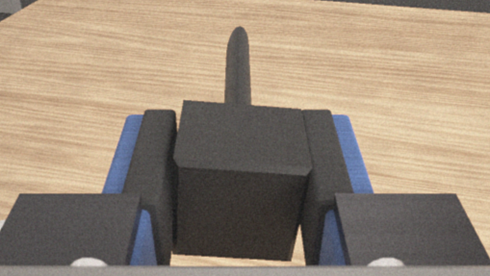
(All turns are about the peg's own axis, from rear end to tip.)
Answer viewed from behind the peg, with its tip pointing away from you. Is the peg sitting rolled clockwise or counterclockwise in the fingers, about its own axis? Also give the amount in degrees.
clockwise, 5°

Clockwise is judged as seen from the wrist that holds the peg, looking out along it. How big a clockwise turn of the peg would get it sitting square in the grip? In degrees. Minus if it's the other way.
-5

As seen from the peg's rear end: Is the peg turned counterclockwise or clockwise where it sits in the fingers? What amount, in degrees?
clockwise, 5°

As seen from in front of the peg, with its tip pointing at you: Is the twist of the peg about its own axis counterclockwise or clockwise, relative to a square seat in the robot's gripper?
counterclockwise
